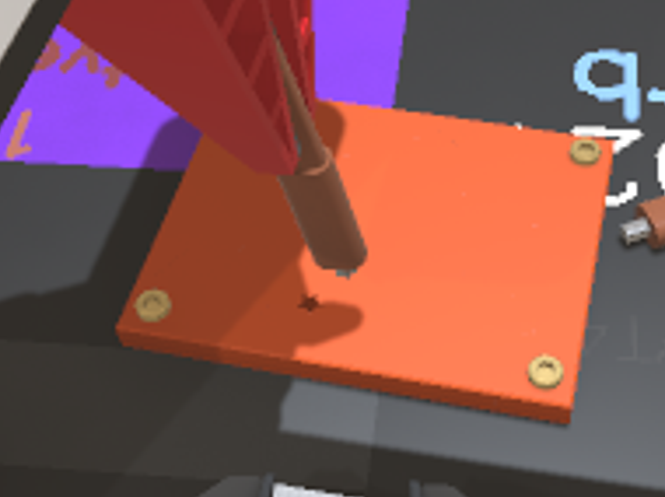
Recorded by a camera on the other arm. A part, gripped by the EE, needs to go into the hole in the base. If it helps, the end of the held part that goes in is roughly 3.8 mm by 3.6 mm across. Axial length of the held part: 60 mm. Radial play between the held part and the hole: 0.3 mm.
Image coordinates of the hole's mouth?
[310, 303]

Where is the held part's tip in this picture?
[347, 271]

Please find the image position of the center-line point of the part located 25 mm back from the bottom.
[309, 177]

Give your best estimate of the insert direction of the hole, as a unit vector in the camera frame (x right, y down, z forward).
[0.02, 0.58, 0.81]

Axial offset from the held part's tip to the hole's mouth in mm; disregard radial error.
11 mm

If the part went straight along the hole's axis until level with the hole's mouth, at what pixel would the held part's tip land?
[351, 307]

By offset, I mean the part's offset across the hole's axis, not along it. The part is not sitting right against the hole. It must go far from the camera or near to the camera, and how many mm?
Far from the camera, by 2 mm.

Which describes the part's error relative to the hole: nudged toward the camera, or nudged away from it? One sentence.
It's nudged toward the camera.

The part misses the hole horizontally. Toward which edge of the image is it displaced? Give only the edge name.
right

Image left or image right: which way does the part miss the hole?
Image right

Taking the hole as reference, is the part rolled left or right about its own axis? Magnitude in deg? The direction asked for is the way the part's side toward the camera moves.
Hard to tell from this view: somewhere between 22° left and 27° right. A closer look or another angle would help.

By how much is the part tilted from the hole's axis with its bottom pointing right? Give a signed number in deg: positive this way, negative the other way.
9

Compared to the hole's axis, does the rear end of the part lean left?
yes
